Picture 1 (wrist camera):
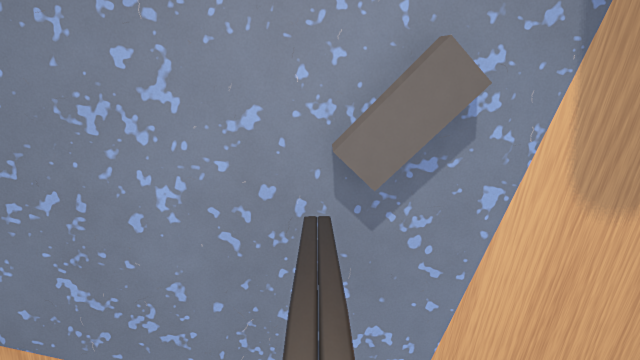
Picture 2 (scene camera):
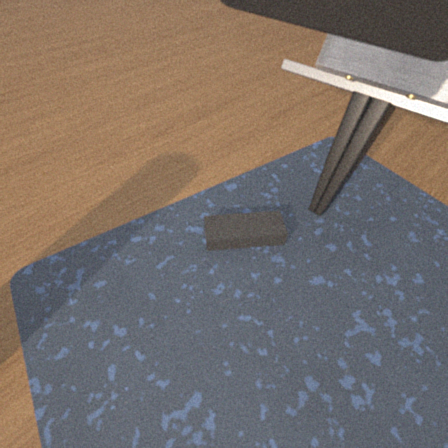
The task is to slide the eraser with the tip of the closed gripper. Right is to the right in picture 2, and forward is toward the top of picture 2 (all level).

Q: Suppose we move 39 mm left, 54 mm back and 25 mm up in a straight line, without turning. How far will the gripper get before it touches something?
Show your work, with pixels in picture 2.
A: Path of the gripper's tip: (316, 211) to (278, 254)
Height above the table: 15 mm to 40 mm
Nothing is in the way.
Answer: All the way
